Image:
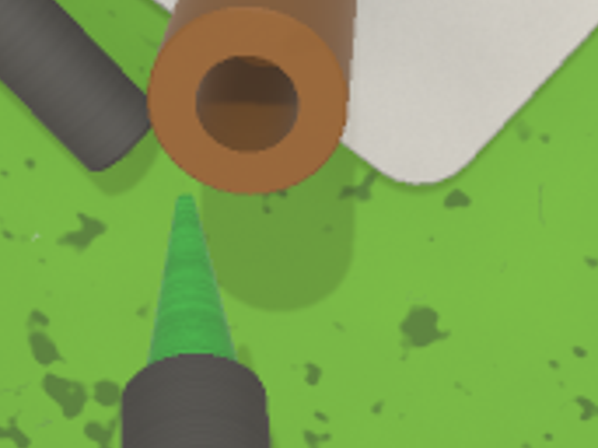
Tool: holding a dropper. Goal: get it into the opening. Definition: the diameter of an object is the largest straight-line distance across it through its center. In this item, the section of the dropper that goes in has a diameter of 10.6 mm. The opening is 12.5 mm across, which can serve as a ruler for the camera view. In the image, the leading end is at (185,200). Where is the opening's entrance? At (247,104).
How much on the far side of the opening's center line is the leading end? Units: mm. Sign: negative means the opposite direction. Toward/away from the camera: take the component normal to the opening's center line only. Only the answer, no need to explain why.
5.7

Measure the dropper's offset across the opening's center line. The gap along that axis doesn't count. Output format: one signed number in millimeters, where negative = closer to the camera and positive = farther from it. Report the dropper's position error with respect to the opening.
5.7

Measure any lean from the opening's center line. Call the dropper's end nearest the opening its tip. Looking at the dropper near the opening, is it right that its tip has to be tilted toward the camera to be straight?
No

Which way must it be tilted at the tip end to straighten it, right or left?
right

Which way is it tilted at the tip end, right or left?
left
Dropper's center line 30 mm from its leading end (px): (193,402)
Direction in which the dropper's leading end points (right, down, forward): [-0.05, -0.71, 0.71]
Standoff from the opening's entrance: 17.8 mm
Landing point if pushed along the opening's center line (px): (202,138)
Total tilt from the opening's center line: 18.8°
